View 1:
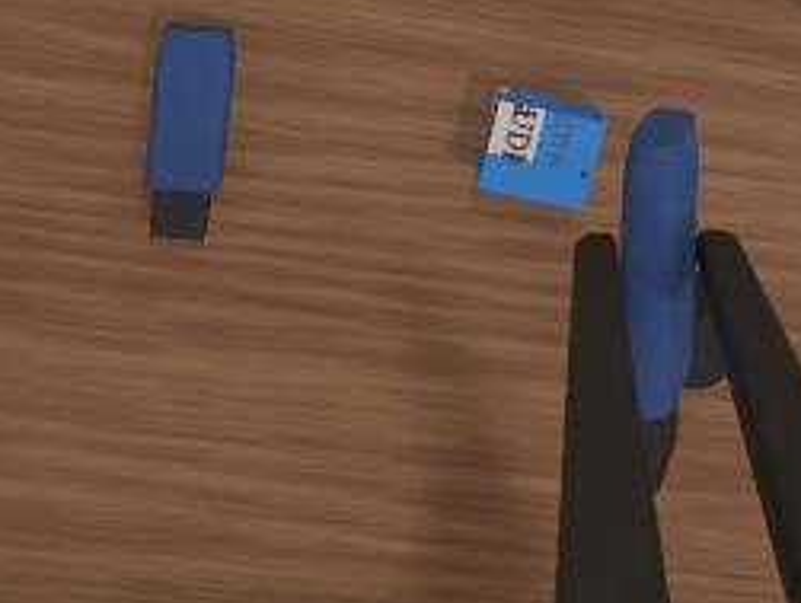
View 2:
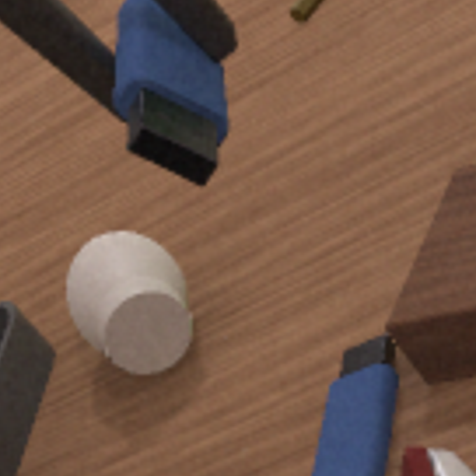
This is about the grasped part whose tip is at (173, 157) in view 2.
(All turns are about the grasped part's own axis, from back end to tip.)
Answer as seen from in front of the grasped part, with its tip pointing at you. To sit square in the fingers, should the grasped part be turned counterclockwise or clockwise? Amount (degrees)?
clockwise, 21°
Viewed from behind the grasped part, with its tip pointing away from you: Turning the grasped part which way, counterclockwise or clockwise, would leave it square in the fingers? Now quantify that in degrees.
counterclockwise, 21°
